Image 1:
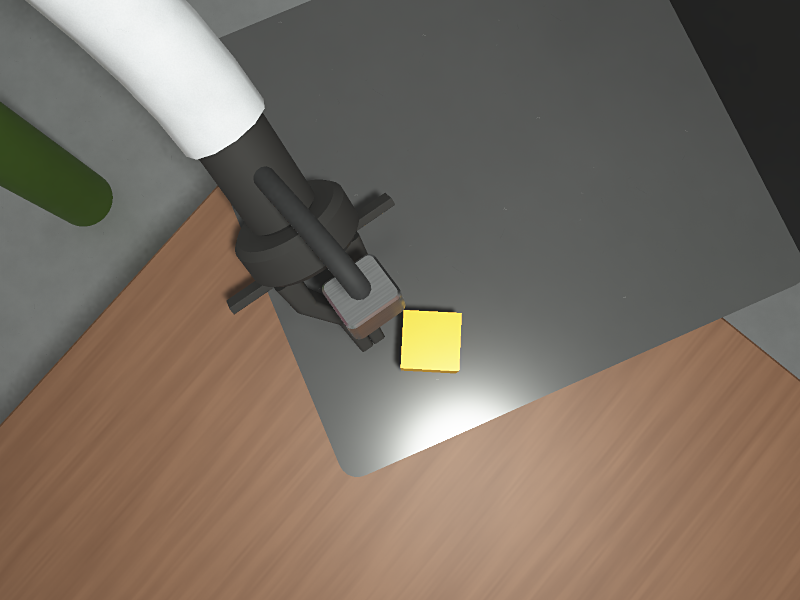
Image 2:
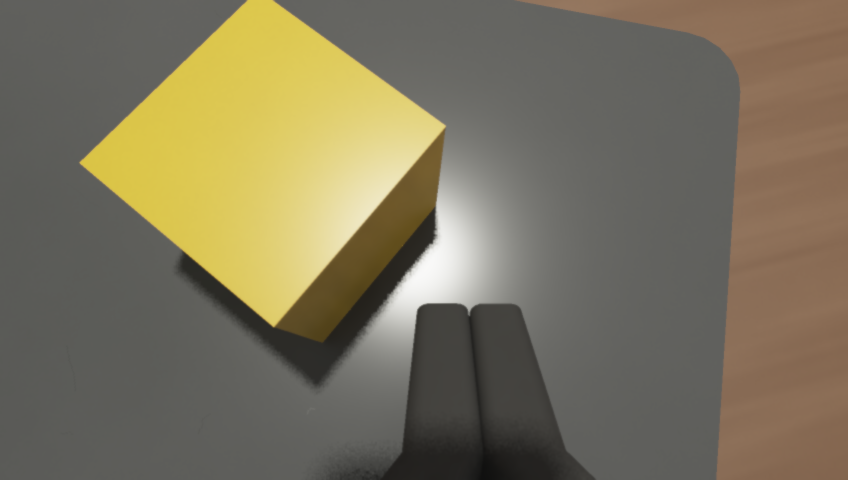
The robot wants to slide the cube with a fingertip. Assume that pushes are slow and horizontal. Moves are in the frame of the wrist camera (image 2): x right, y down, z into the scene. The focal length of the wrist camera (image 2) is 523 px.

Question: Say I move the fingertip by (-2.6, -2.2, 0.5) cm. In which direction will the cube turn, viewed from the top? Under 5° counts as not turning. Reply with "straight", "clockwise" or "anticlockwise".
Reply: straight
